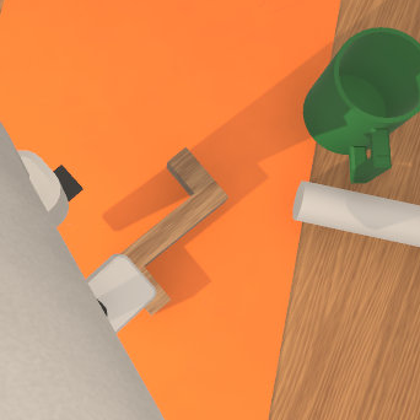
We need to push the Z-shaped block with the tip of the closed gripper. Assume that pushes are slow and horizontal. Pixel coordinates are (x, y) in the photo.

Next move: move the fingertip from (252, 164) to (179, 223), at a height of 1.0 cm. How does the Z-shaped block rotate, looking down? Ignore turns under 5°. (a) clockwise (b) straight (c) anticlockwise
b

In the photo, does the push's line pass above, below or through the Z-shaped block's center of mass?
Through it

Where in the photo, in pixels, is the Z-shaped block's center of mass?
(168, 231)

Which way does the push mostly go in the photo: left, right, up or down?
left
